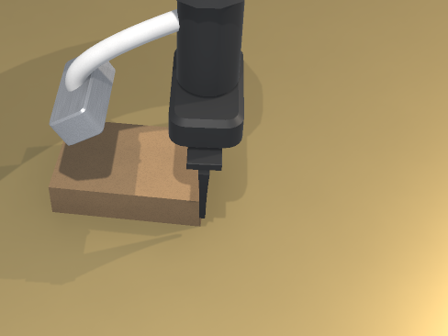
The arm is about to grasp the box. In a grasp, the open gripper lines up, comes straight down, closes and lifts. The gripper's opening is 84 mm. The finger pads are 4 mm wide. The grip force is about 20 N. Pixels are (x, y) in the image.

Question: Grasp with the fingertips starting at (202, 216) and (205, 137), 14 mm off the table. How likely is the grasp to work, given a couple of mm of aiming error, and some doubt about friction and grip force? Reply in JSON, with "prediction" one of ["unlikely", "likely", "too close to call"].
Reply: {"prediction": "too close to call"}
